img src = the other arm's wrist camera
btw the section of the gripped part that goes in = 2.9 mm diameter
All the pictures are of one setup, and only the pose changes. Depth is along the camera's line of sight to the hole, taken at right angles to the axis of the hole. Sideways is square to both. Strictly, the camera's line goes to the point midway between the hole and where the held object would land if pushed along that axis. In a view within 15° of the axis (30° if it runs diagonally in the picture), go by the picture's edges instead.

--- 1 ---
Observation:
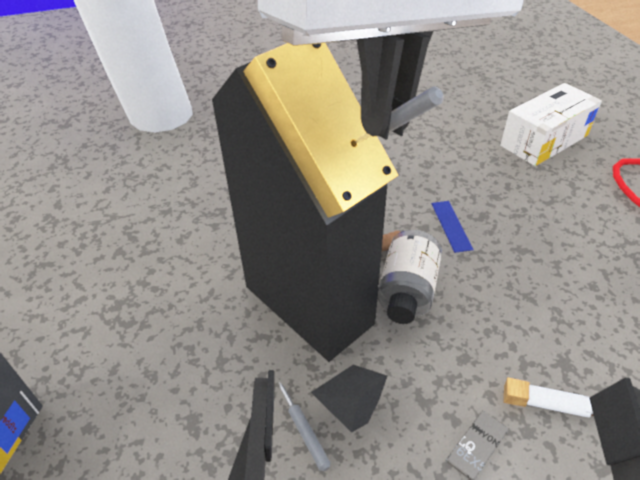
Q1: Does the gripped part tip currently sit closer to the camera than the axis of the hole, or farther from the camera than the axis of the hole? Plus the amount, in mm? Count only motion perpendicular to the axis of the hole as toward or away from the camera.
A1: 0.0 mm
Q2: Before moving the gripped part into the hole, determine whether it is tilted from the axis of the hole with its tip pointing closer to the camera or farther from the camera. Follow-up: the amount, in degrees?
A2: 0°
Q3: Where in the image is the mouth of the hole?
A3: (354, 143)
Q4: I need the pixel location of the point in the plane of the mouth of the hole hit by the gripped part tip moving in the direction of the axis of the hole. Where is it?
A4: (354, 143)

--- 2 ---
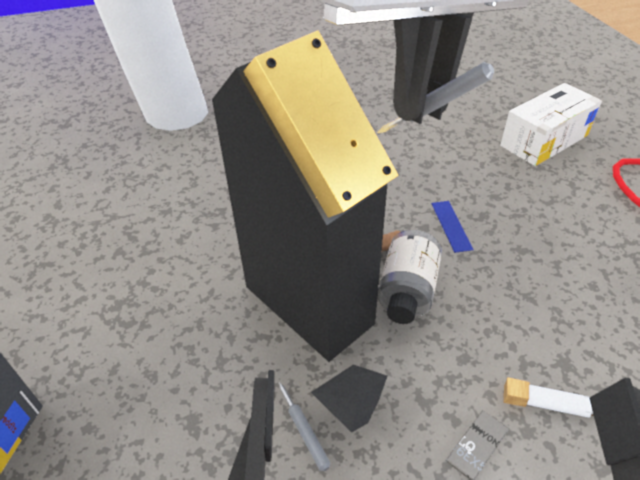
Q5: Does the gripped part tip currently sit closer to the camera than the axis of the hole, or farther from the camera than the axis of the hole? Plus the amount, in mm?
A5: Farther, 5.6 mm
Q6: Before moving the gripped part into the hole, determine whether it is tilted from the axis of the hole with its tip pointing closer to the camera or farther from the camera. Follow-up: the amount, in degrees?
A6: Closer, 15°
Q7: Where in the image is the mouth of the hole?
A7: (354, 143)
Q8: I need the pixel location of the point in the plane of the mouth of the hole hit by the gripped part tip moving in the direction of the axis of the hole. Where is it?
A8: (363, 140)

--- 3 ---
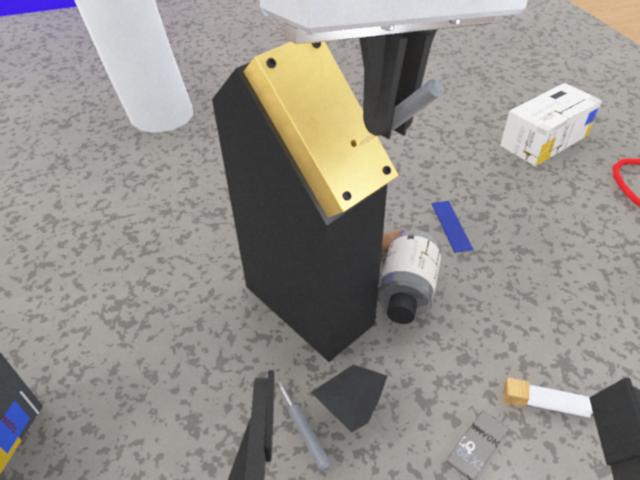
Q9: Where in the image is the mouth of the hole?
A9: (354, 143)
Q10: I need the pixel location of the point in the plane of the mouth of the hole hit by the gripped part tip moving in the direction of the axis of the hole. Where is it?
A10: (355, 147)

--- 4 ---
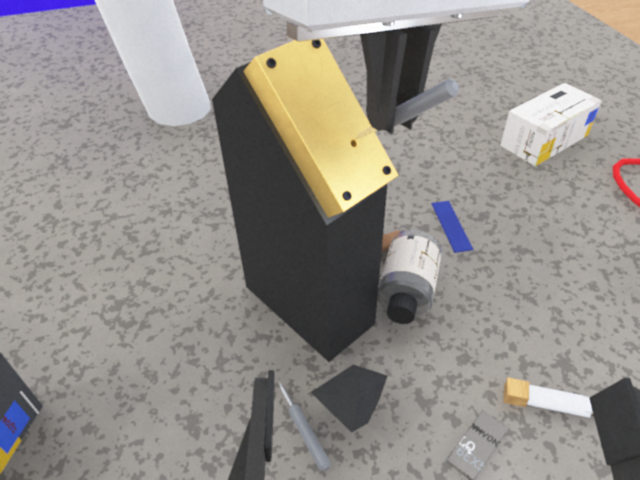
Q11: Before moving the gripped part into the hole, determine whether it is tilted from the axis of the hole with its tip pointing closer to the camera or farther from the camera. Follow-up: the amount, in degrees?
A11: Closer, 8°
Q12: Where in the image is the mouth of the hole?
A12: (354, 143)
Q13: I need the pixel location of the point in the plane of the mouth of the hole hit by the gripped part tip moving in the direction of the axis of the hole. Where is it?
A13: (352, 139)
